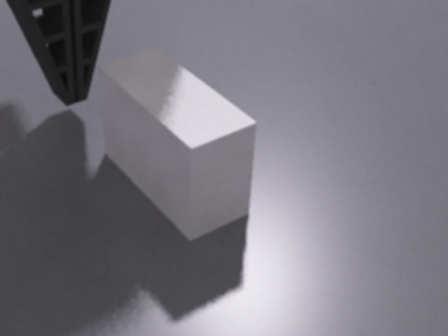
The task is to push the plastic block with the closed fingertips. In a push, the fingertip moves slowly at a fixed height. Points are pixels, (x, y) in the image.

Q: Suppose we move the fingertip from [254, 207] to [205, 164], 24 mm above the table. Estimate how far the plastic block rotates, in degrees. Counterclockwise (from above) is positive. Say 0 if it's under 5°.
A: 0
